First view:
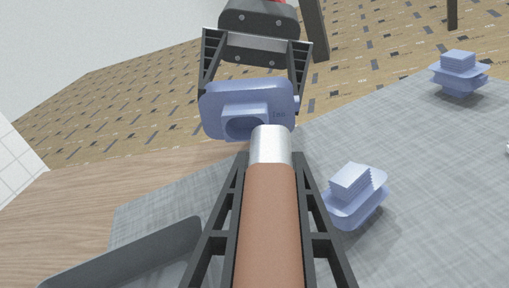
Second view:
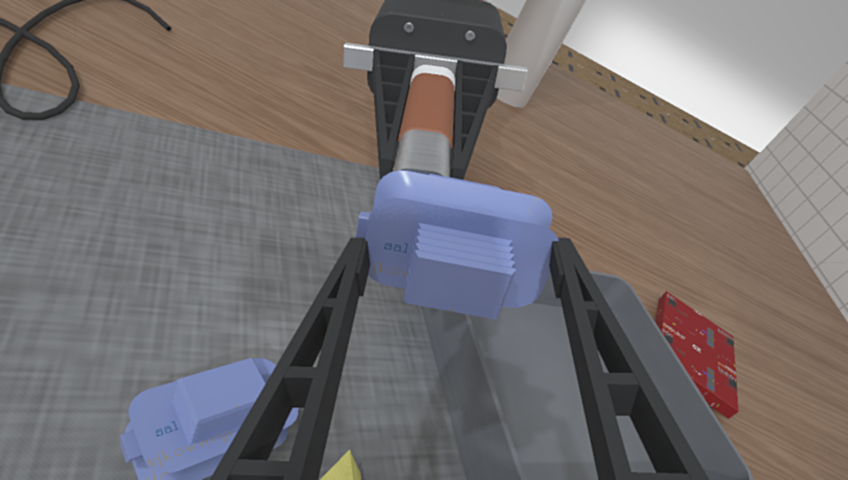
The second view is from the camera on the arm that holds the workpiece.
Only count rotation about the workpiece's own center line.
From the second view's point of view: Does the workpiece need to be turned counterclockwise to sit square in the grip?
yes

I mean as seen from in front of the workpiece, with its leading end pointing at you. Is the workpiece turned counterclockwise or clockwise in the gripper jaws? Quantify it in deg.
13.1 degrees counterclockwise
